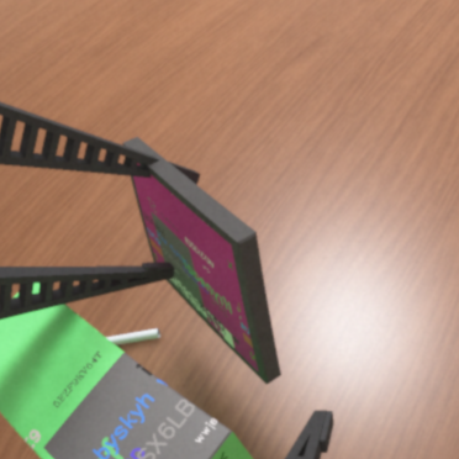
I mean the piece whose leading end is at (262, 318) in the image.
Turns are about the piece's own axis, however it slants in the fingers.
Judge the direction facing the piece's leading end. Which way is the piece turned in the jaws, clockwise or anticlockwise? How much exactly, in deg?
31° anticlockwise

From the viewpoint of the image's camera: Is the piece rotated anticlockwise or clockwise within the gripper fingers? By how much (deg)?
31° anticlockwise

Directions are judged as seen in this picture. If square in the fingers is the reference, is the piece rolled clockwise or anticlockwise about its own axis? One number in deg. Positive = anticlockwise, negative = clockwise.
31

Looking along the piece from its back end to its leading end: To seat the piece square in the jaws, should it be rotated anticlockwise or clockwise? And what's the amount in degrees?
31° anticlockwise
